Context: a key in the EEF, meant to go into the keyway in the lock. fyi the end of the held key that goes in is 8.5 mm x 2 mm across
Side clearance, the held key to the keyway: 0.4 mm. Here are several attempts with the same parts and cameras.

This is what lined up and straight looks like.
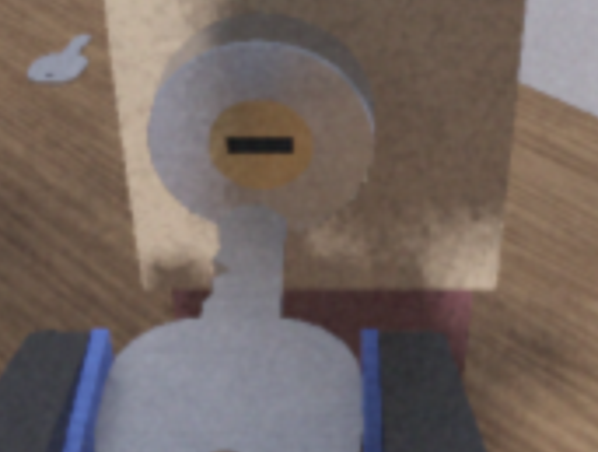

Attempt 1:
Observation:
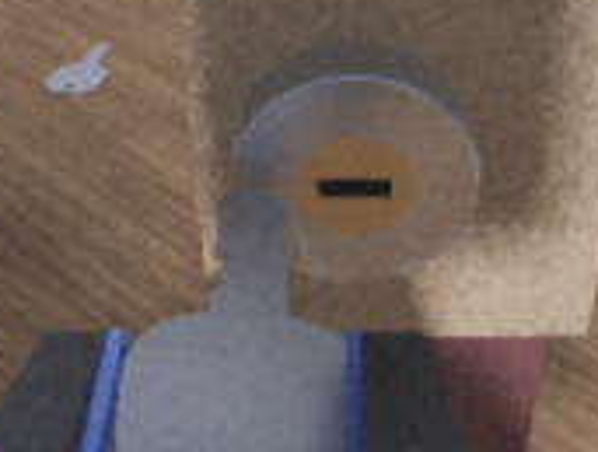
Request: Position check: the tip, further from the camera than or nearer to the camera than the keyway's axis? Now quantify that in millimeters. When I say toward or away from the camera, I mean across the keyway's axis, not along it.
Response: 0 mm
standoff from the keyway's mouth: 2 mm

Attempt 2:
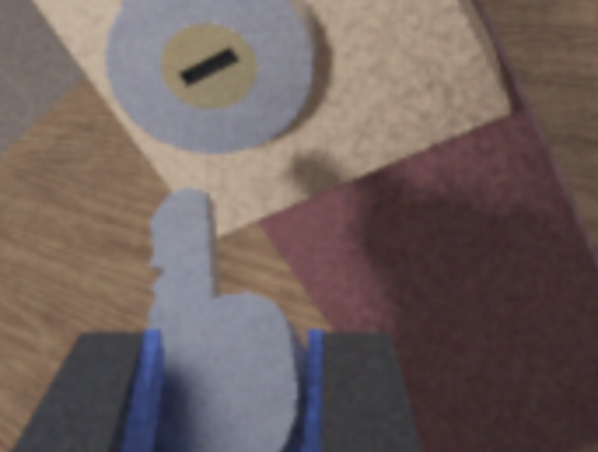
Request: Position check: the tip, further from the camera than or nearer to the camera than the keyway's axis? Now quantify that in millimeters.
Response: further, 1 mm
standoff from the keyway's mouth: 32 mm

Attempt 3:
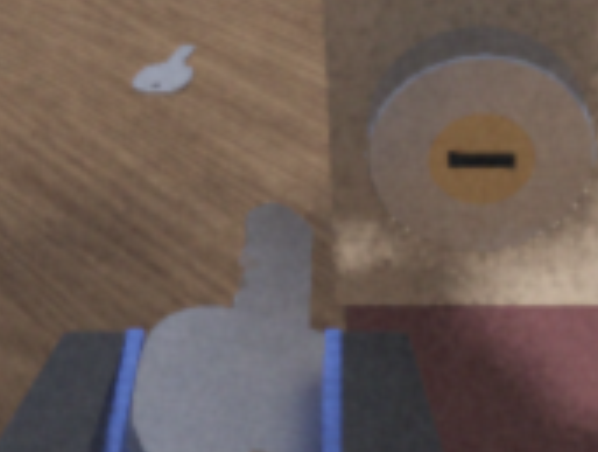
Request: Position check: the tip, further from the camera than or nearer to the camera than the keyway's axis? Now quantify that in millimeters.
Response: nearer, 1 mm
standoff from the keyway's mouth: 14 mm

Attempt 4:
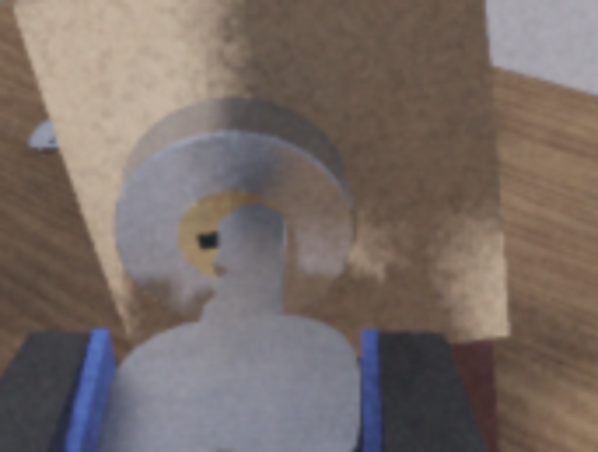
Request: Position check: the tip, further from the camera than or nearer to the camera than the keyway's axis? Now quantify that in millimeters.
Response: nearer, 6 mm
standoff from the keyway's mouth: 2 mm

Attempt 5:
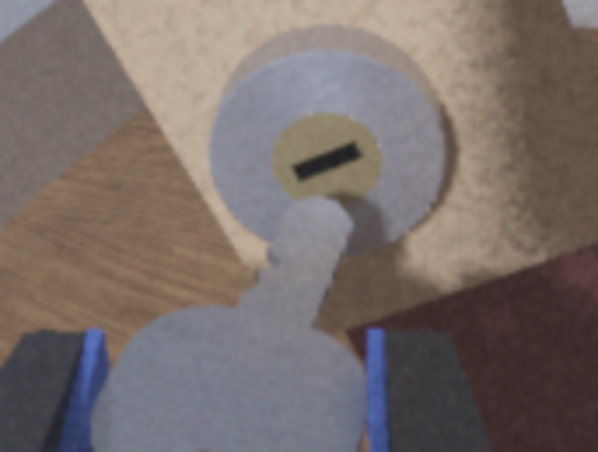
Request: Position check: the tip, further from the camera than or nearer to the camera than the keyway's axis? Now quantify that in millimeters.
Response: 0 mm
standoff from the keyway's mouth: 10 mm

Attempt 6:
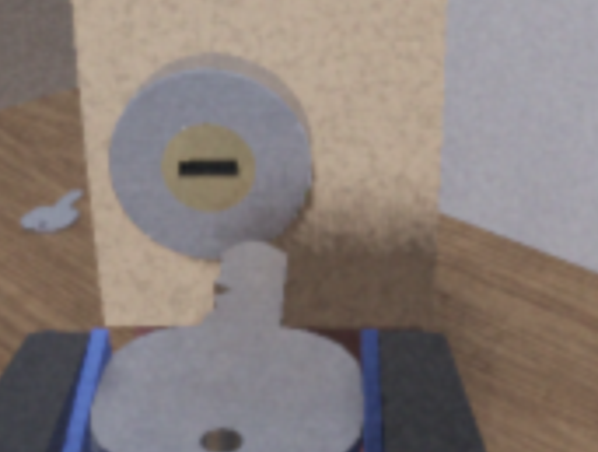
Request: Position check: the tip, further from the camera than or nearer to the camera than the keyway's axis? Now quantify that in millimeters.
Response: nearer, 3 mm
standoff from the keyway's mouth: 28 mm
